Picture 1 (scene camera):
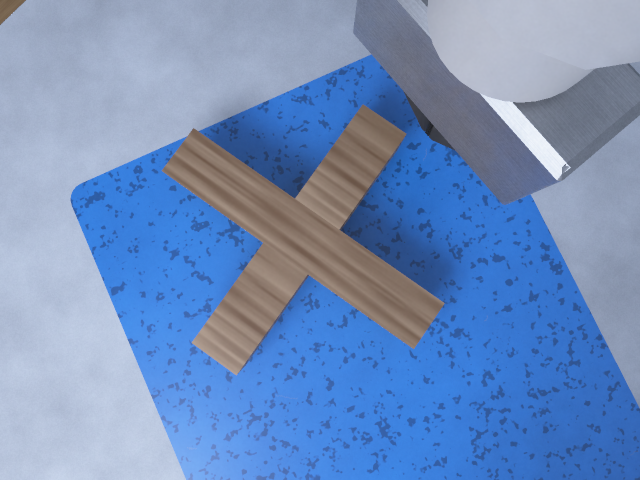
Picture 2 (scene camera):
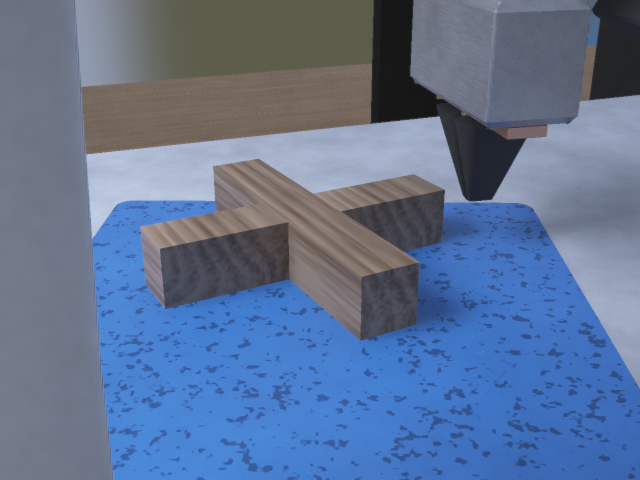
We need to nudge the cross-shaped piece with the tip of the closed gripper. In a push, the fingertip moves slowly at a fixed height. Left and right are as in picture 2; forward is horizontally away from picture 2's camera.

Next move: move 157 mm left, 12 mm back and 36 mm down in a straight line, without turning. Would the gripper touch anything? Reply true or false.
true
